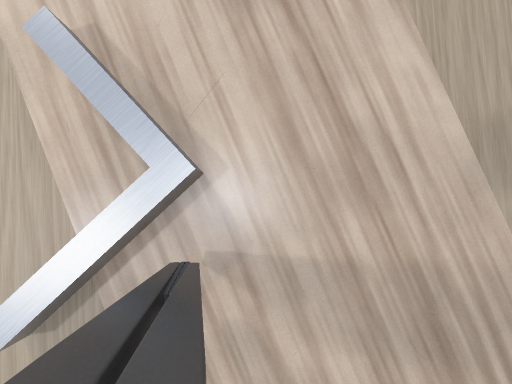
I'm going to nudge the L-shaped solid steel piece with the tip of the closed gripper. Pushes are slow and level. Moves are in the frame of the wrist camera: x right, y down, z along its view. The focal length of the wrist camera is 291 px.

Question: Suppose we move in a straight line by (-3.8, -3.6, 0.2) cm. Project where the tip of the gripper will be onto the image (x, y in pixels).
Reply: (106, 189)

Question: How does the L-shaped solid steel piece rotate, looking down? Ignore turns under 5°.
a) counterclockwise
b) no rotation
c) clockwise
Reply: b

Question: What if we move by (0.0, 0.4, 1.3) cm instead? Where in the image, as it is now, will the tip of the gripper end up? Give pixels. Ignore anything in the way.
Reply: (192, 269)

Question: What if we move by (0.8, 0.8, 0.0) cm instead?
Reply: (202, 284)
